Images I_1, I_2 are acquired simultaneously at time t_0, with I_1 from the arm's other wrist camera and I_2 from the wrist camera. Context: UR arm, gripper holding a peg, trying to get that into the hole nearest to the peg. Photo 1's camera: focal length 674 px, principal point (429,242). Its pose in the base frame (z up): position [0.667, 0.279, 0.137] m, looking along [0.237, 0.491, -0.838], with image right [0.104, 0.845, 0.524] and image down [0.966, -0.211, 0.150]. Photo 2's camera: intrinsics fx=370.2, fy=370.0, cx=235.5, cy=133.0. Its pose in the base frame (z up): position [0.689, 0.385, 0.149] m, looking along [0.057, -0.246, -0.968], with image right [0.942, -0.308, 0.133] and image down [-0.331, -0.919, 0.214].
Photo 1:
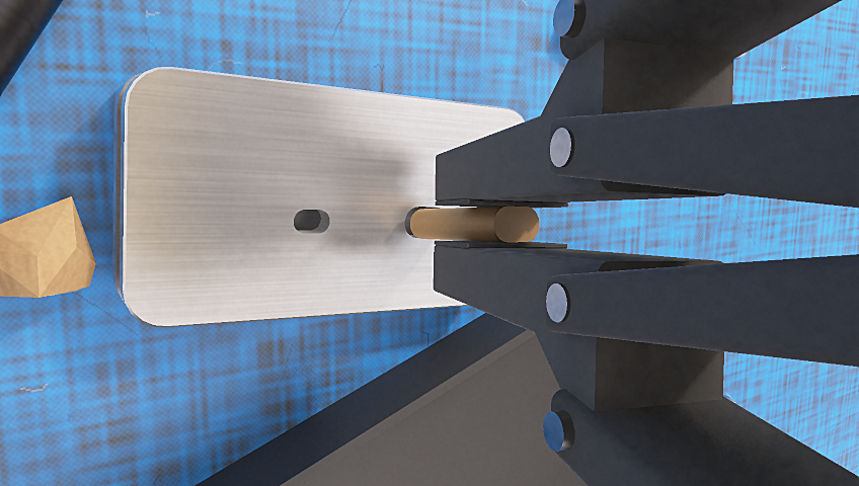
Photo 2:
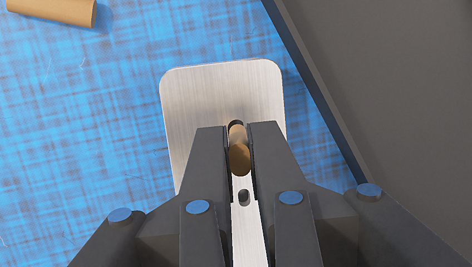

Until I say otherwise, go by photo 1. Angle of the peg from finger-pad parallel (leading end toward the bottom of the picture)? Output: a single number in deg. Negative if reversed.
1
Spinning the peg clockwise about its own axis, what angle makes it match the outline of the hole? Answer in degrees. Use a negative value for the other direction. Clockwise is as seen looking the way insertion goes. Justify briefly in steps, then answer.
Across its leading end, its midline runs from (431,238) to (431,209)
Matched to the hole, that would run from (431,238) to (431,209)
So it's rolled about 0°
Answer: 0
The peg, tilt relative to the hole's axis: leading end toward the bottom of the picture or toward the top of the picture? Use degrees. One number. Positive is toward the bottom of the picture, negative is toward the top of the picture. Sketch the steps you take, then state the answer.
Leading end at (431,224)
20 mm back along its center line: (488,224)
If it were straight, that would be at (487,237)
The difference has a component of 13.3 px toward the top of the picture
At about 5.39 px/mm, that's 13.3 / 5.39 = 2.5 mm
Its rear end leans asin(2.5 / 20) = 7° that way, so its leading end points toward the bottom of the picture
Answer: 7
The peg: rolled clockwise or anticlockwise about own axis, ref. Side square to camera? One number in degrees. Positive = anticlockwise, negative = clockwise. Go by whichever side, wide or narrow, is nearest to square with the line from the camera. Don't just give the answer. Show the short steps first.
Across its leading end, its midline runs from (431,238) to (431,209)
Square to the camera, that would run from (431,238) to (431,209)
So it's rolled about 0°
Answer: 0
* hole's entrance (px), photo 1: (426,222)
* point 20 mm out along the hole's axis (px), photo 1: (480,235)
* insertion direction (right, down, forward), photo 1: [-0.52, -0.15, 0.84]
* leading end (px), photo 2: (238,137)
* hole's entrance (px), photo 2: (237,133)
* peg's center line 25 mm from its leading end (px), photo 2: (239,157)
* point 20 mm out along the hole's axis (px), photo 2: (245,146)
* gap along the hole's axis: 3.3 mm
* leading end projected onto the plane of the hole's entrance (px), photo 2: (237,135)
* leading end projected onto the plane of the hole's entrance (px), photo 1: (422,222)
